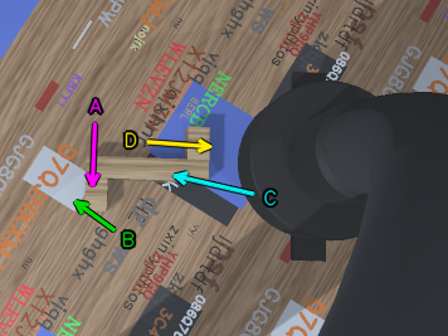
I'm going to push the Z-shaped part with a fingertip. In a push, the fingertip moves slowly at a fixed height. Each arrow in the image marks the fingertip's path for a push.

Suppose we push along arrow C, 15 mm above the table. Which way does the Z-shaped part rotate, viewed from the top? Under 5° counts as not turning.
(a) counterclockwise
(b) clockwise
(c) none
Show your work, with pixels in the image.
The push goes from (252, 193) to (175, 176).
In the image, it goes mostly left.
The center of mass is at (146, 169).
The push's line passes through the center of mass.
Pushing left, through the center of mass, slides it with almost no turn.
Answer: c
